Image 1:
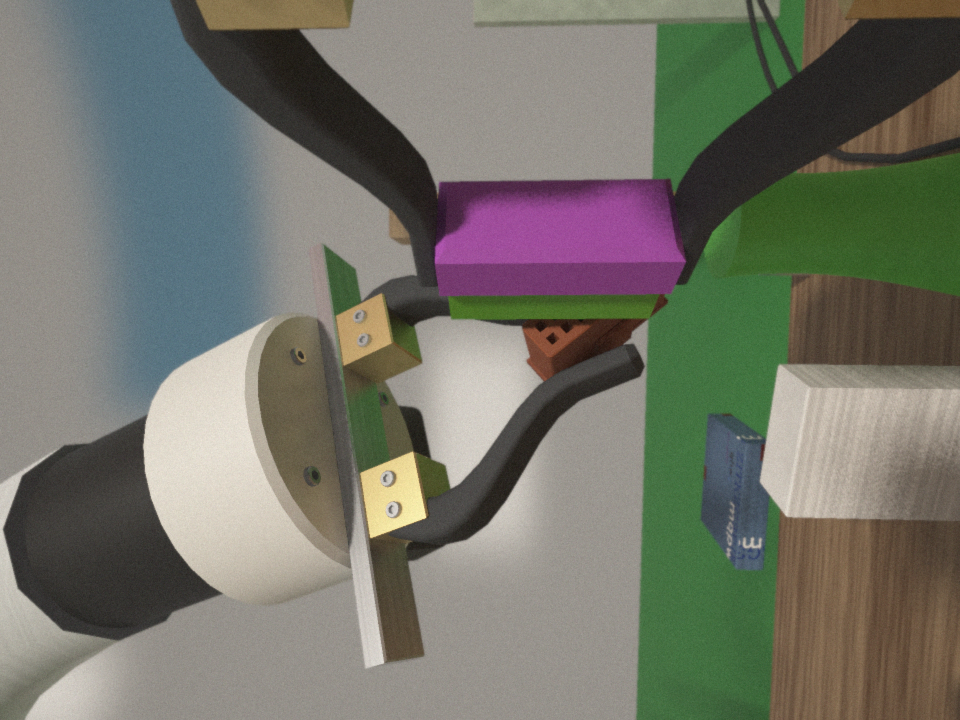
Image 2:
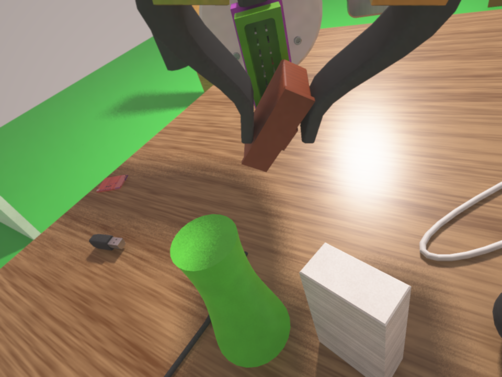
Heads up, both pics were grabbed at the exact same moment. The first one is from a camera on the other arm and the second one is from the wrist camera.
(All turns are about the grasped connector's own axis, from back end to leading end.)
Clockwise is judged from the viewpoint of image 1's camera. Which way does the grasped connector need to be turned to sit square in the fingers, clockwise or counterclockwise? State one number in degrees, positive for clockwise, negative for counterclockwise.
23.0
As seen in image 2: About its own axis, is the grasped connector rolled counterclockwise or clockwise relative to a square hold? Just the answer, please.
Clockwise
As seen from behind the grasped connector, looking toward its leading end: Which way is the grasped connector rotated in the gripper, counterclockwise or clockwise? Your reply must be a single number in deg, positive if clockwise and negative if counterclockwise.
23.0
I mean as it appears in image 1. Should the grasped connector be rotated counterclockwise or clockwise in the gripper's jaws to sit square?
Clockwise
